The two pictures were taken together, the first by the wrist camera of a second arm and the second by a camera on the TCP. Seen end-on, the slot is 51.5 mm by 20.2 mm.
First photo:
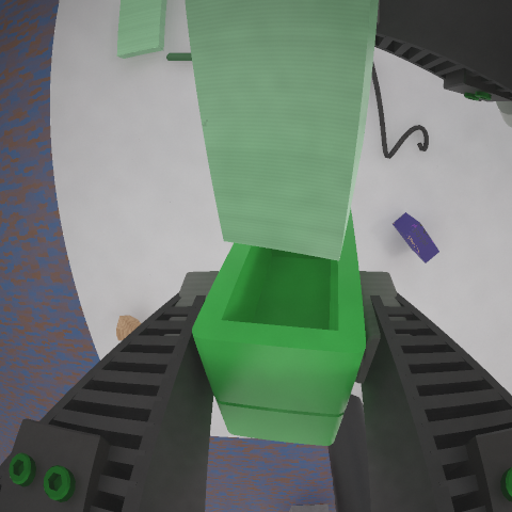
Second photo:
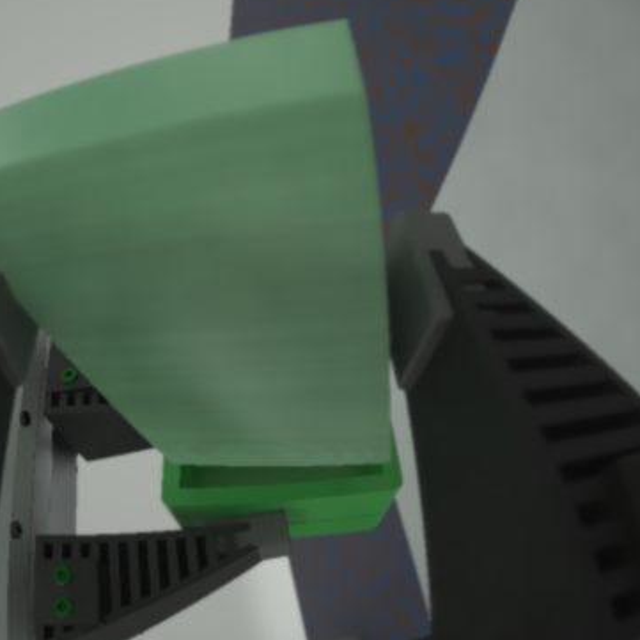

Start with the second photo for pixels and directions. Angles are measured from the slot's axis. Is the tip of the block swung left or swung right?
It's swung right.
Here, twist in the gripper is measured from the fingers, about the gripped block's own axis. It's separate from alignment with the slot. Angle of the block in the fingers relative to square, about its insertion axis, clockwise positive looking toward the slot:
+8°
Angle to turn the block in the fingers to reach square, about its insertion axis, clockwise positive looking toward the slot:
-8°
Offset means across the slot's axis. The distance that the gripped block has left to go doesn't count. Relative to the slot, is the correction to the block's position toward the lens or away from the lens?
Away from the lens
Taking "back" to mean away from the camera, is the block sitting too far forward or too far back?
too far forward
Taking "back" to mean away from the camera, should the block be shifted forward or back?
back
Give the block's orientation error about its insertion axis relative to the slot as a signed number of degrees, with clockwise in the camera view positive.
8°
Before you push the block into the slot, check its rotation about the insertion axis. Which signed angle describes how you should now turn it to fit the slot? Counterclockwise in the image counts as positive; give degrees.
+8°
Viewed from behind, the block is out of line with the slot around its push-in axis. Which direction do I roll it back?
Counterclockwise
